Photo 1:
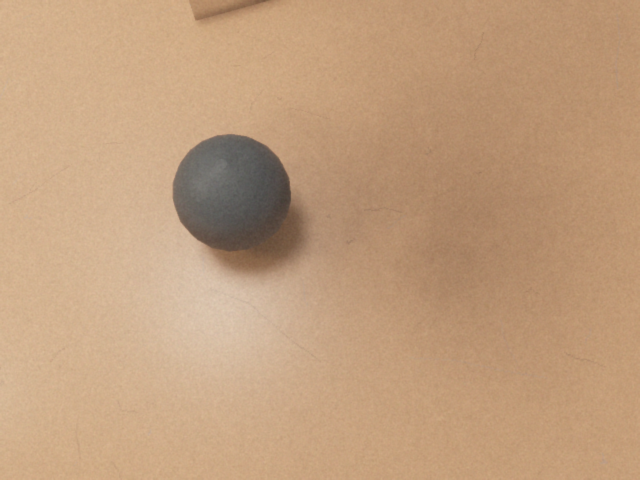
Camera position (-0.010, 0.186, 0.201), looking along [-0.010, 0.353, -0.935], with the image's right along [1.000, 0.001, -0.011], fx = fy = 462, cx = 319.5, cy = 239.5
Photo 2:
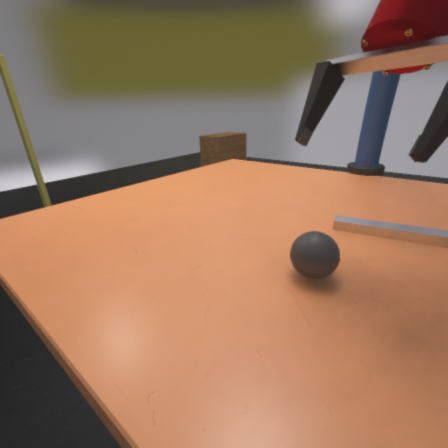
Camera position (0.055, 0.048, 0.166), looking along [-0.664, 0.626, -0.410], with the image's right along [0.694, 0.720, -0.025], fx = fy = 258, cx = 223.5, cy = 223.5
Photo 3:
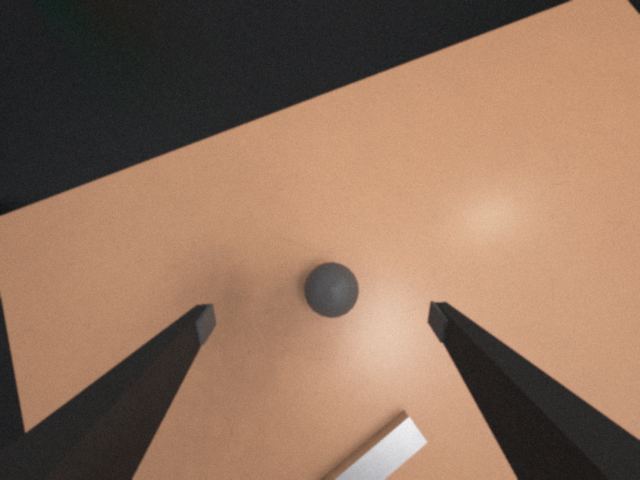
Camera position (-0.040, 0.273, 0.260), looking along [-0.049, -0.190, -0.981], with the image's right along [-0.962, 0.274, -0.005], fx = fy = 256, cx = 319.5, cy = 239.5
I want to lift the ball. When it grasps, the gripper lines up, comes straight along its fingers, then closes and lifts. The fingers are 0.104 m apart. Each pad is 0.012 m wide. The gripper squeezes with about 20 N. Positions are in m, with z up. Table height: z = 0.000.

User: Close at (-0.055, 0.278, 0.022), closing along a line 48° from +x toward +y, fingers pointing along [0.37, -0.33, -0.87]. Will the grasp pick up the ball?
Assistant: Yes.
